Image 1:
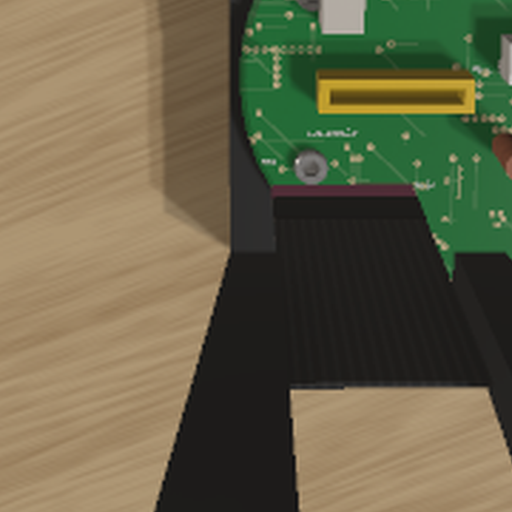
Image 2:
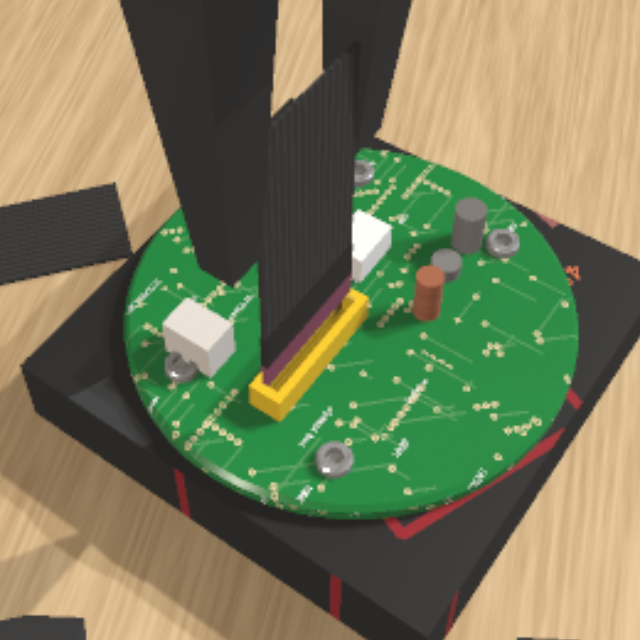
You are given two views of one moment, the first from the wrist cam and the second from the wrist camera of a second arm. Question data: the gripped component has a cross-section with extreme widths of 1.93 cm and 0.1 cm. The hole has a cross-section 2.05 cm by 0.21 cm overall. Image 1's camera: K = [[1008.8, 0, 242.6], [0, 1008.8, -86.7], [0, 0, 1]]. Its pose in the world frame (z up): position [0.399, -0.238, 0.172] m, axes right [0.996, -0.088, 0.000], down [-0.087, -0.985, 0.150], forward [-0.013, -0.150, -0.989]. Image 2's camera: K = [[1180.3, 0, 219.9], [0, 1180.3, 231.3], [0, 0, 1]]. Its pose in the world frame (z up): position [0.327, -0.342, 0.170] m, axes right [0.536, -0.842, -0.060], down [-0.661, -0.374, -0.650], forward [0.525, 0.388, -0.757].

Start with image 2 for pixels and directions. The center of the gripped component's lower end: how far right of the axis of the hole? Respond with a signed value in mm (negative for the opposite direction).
0
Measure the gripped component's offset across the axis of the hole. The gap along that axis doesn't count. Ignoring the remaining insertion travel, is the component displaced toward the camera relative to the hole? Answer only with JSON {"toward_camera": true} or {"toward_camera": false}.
{"toward_camera": true}
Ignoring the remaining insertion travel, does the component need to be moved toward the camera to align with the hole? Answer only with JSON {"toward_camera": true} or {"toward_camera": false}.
{"toward_camera": false}
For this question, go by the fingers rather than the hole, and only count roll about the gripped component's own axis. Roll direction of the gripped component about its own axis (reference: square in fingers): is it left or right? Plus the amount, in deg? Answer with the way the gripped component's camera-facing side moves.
0°
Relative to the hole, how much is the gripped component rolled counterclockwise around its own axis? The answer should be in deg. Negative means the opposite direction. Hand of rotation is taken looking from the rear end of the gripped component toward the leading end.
0
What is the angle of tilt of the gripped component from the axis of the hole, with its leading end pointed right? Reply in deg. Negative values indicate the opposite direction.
0
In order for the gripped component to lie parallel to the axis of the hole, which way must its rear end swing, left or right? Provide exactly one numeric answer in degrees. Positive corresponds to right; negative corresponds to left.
0
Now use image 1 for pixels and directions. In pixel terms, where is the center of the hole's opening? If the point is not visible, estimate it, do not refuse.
(397, 97)
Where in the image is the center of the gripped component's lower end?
(341, 187)
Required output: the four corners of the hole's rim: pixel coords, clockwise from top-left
(330, 90), (464, 90), (463, 103), (330, 103)
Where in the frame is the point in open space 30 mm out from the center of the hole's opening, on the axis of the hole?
(433, 177)
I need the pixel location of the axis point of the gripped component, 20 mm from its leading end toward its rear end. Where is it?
(359, 259)
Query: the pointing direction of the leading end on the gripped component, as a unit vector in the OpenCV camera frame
[-0.01, -0.15, 0.99]
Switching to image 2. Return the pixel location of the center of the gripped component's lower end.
(307, 335)
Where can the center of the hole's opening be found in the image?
(310, 340)
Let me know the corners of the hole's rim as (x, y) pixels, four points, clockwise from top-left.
(342, 293), (353, 299), (276, 390), (265, 383)
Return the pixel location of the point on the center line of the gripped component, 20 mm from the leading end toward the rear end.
(307, 238)
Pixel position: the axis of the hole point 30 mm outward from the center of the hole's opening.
(309, 208)
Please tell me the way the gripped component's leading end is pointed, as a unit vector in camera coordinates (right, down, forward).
[0.06, 0.65, 0.76]
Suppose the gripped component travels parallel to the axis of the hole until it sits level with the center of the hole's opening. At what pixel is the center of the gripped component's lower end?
(308, 408)
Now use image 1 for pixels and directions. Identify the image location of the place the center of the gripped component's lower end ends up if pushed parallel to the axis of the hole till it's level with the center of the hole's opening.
(330, 138)
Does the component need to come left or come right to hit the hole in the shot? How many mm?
Right, 12 mm
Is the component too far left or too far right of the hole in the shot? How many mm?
Left, 12 mm
